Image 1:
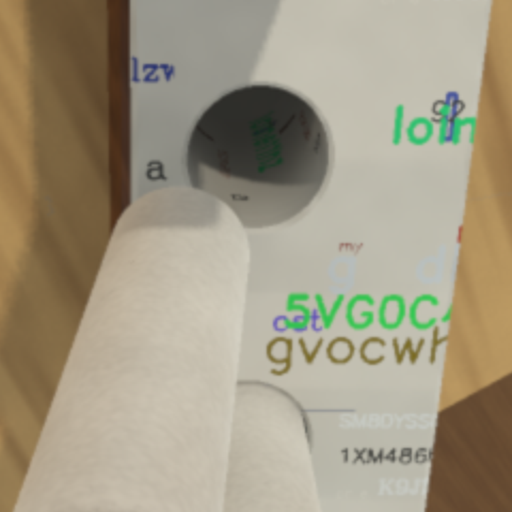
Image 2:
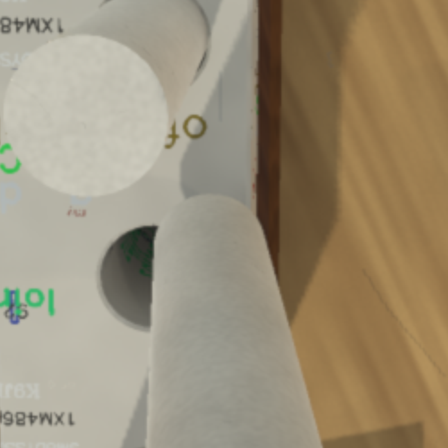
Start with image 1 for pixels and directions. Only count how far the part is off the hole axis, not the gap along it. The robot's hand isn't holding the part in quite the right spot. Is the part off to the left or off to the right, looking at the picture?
It's off to the left.

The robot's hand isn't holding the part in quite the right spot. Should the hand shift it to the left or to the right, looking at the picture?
It should shift it to the right.

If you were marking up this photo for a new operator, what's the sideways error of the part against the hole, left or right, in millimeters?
Left, 9.2 mm

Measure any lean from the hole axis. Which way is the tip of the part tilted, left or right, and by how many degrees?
Right, 5 degrees

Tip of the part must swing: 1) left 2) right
1

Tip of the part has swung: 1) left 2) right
2

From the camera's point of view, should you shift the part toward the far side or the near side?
The near side

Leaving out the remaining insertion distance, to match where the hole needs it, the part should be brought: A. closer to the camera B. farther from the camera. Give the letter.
A

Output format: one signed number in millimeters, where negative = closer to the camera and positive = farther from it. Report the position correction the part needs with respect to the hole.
-6.1
